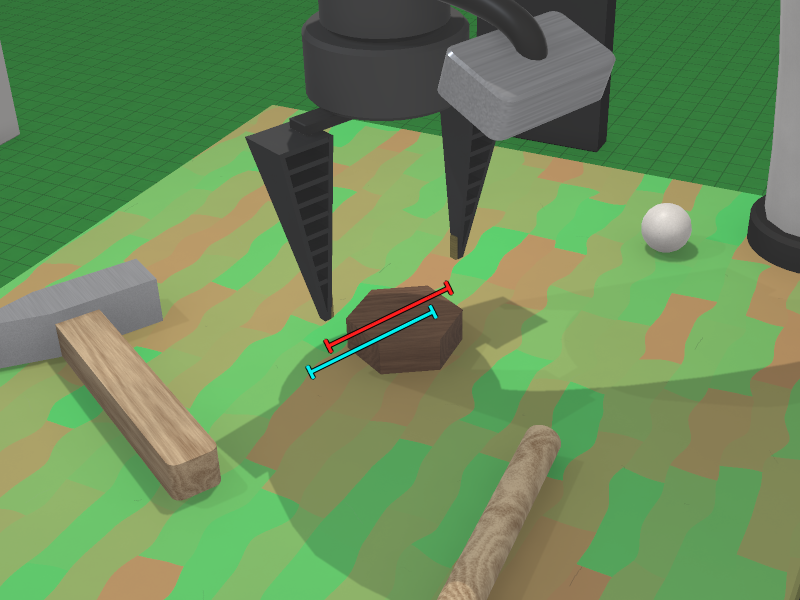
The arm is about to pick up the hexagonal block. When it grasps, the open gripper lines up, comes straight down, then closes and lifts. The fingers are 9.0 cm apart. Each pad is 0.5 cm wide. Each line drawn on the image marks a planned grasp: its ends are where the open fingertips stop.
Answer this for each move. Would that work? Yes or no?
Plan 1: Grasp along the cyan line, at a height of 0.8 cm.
No
